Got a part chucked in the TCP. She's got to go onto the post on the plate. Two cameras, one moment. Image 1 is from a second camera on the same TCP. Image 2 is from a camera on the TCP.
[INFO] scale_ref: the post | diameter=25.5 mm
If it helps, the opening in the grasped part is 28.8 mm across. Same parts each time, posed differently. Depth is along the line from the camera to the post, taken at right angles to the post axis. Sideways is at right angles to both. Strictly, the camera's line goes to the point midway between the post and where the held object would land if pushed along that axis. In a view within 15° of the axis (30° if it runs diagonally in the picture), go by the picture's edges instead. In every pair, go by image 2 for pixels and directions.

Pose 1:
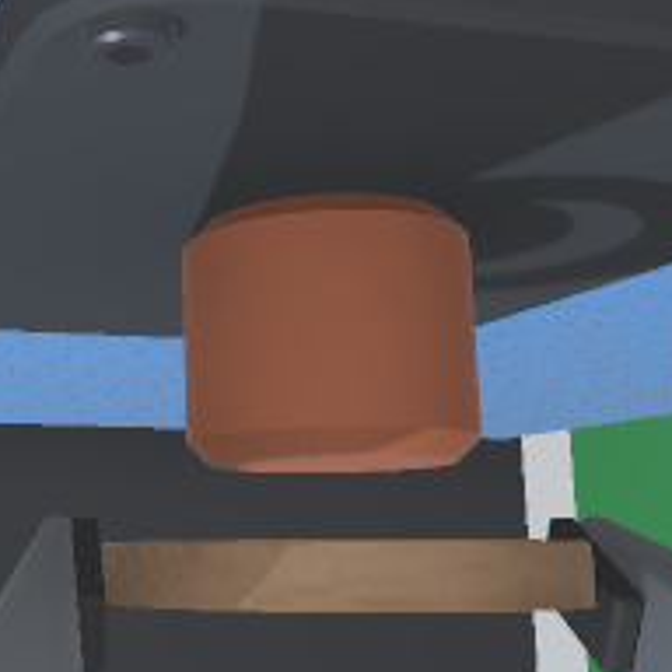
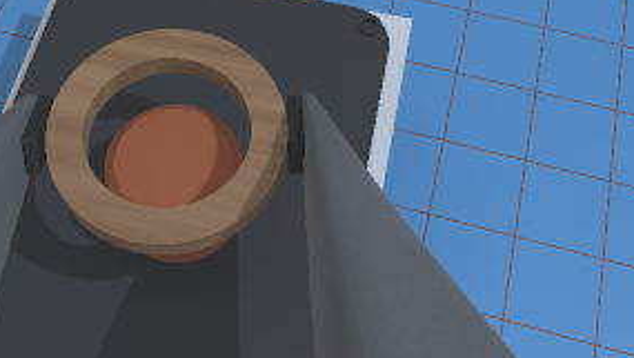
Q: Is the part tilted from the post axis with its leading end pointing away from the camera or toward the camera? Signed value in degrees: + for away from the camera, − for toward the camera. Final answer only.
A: 0.0
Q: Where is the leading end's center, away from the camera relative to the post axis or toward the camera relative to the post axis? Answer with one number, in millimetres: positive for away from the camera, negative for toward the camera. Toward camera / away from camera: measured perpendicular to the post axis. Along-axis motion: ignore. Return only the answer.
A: 0.0
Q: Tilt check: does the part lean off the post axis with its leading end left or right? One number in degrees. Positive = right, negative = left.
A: 0.0

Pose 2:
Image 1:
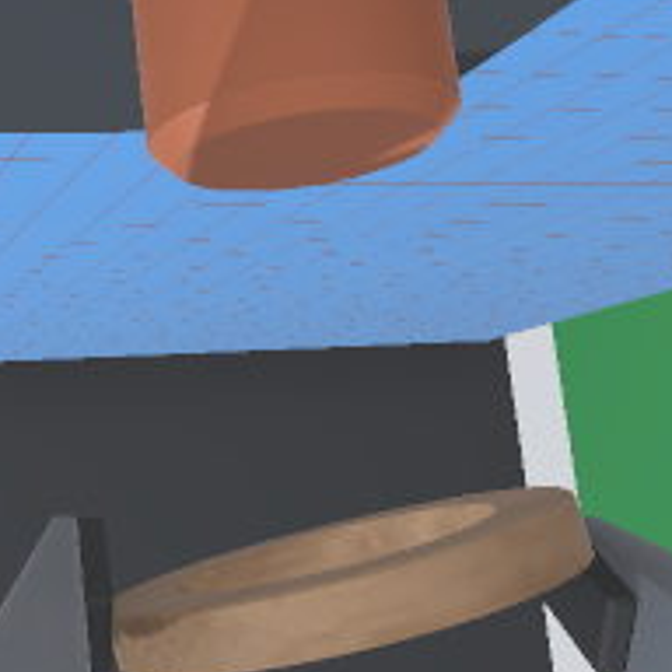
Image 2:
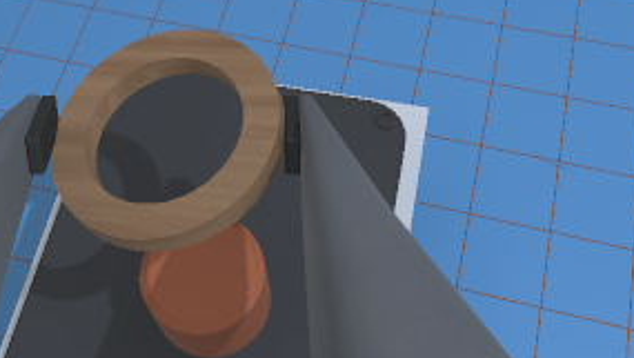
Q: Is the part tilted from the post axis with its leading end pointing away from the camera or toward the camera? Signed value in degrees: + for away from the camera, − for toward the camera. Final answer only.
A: -6.2
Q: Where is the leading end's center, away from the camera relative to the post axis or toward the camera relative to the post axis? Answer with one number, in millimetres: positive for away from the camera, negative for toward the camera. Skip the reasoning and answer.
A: 11.0
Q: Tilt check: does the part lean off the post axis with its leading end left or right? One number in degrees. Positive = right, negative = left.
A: 8.8
